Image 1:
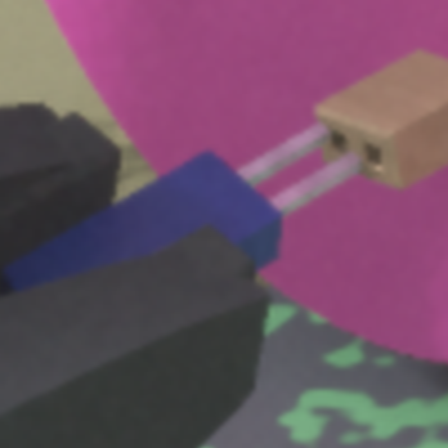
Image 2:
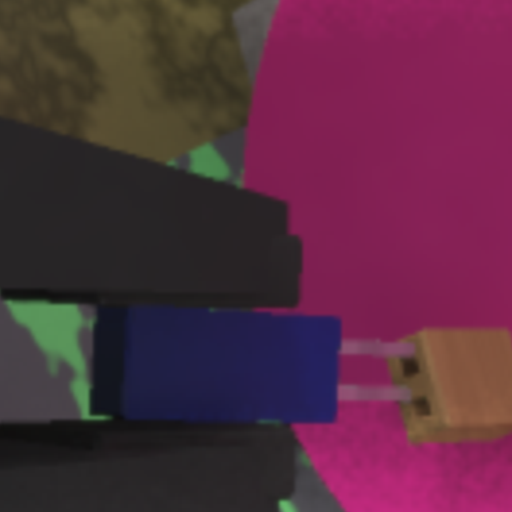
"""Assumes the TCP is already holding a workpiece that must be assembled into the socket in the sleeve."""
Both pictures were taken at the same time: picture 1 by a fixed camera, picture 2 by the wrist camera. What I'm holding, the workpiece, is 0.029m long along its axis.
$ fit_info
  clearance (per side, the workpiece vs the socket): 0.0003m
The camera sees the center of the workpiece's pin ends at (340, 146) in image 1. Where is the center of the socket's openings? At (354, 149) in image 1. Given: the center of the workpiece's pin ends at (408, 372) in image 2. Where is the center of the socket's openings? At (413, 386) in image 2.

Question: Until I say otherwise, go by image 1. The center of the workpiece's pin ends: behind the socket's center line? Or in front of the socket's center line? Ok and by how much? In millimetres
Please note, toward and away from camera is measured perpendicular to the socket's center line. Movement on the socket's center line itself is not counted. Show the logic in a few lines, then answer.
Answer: Image 1: tip at (340, 146), socket at (354, 149)
Image 2: tip at (408, 372), socket at (413, 386)
Let g be the gap along the axis, d the offset away from image 1's camera, and s the offset downward in image 1
s ≈ -0.7 mm
In image 1 it looks 0.8 mm out along the axis: 0.81 g + 0.59 d = 0.8
In image 2 it looks -1.2 mm across the axis (down is positive): -0.63 d + 0.78 s = -1.2
Solving: g = 0.2 mm, d = 1.0 mm
Answer: behind, 1.0 mm
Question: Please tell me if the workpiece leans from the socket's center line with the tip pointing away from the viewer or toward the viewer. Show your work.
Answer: If it were straight, the workpiece would be seen about 54° from end-on
It's seen about 60° from end-on
Its back end leans 60 - 54 = 6° away from the viewer, so its tip points toward the viewer
Answer: toward
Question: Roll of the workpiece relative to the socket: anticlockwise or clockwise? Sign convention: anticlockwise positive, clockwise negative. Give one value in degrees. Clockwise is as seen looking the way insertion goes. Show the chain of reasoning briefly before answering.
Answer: Across its tip, its midline runs from (319, 127) to (361, 165)
Matched to the socket, that would run from (319, 137) to (360, 155)
So it's rolled about 23° clockwise
Answer: -23
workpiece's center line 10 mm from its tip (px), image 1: (235, 208)
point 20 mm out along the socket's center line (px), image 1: (152, 260)
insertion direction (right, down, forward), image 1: [0.65, -0.49, 0.58]
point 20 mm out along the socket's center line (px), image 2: (231, 390)
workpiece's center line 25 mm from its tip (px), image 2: (151, 361)
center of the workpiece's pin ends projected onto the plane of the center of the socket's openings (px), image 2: (410, 372)
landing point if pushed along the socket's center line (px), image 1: (342, 144)
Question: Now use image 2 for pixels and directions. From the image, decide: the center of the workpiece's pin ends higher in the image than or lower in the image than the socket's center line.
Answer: higher
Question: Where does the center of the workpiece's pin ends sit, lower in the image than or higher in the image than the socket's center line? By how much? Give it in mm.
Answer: higher, 1.2 mm
